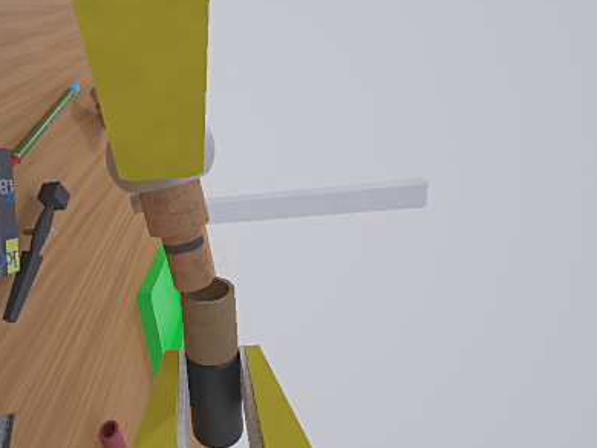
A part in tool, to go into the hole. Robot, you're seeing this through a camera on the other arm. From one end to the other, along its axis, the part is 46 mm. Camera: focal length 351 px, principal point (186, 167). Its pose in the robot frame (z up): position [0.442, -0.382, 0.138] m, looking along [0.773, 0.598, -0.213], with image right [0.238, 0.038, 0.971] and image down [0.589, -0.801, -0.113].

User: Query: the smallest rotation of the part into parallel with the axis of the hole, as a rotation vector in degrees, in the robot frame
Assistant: [7, 7, 1]
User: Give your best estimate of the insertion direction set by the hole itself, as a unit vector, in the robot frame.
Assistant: [0.72, -0.69, -0.07]
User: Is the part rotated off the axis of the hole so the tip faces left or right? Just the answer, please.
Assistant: right
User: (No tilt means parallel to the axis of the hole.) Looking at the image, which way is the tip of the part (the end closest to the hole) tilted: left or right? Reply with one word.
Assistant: right
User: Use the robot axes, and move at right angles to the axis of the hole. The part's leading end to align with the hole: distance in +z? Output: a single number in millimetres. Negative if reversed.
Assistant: +3.6
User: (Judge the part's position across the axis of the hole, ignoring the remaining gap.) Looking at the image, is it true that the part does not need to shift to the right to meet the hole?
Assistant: No
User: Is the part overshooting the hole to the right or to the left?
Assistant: left
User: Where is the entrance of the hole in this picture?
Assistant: (207, 289)
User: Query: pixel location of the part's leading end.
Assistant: (193, 282)
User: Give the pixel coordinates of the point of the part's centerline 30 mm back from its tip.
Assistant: (168, 181)
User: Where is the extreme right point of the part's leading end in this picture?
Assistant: (212, 278)
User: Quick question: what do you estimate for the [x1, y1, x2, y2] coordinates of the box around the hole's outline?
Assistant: [184, 278, 229, 301]
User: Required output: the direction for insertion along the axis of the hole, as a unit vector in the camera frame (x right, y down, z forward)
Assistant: [0.08, 0.98, 0.16]
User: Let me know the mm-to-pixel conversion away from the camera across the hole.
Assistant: 1.8
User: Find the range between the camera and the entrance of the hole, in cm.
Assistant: 10.6 cm
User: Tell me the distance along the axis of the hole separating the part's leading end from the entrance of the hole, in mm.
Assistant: 2.2 mm
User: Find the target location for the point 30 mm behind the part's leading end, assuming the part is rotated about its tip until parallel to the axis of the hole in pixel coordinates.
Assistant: (185, 179)
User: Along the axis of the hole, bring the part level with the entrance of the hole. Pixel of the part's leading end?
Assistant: (194, 289)
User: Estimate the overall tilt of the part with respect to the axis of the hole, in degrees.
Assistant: 10°
